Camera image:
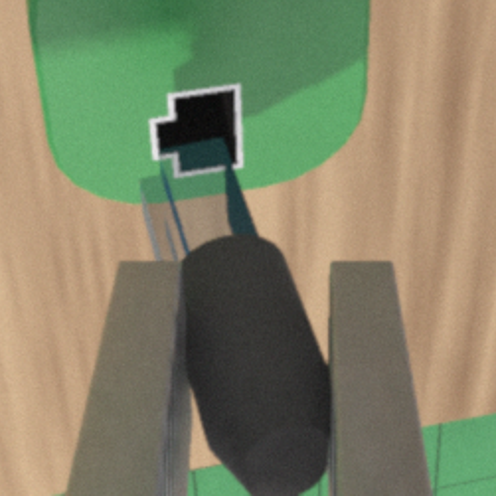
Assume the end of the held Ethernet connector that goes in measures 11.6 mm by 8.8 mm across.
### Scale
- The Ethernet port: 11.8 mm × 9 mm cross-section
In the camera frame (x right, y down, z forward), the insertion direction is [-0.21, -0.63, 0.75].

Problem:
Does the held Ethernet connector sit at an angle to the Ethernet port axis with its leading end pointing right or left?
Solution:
left
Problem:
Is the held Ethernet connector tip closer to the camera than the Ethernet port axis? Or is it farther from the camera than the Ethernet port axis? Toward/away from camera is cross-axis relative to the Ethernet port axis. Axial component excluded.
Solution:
closer
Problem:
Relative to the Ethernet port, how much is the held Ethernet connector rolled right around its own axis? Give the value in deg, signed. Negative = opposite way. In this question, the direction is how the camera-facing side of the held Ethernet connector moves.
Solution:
0
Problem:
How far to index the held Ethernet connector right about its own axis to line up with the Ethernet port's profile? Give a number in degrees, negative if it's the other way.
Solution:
0
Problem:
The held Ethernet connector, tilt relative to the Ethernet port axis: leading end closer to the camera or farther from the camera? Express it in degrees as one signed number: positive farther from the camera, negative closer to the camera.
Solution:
4
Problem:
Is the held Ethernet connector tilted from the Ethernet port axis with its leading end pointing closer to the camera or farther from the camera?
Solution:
farther
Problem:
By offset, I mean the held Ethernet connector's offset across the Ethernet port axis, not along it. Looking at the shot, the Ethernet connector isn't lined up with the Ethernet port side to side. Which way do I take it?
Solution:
Right
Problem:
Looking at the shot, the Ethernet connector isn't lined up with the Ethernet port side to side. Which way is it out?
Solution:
Left
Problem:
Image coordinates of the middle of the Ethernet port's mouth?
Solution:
(206,131)
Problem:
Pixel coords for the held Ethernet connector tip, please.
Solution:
(193,185)
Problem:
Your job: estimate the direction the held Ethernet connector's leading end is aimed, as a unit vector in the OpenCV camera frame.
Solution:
[-0.27, -0.56, 0.78]
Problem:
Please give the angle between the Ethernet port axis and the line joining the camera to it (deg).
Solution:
45°
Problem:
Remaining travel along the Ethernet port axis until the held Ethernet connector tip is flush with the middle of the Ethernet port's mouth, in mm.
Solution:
12.0 mm
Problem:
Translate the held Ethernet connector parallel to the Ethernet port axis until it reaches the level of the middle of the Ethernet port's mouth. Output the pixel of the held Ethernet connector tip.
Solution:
(176,107)
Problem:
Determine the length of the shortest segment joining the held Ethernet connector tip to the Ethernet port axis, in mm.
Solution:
5.4 mm
